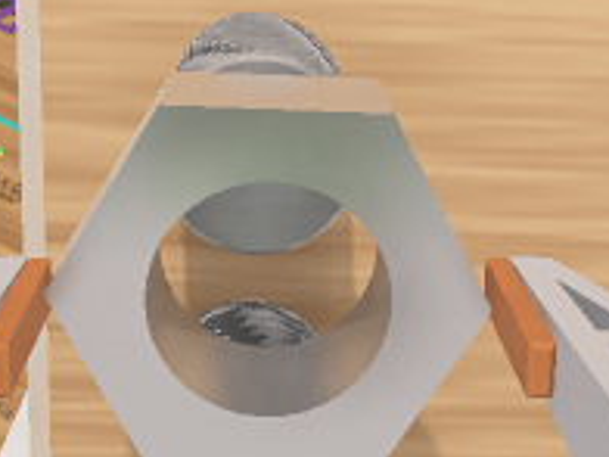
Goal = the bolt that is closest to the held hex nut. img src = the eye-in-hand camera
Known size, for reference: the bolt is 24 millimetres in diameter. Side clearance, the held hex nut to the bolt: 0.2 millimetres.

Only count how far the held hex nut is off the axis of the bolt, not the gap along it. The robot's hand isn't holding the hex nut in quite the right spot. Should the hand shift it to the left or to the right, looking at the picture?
It should shift it to the left.
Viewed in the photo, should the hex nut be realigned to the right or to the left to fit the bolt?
Left
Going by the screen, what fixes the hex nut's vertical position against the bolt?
Bring it higher
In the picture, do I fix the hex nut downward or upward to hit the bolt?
Fix it upward in the picture.
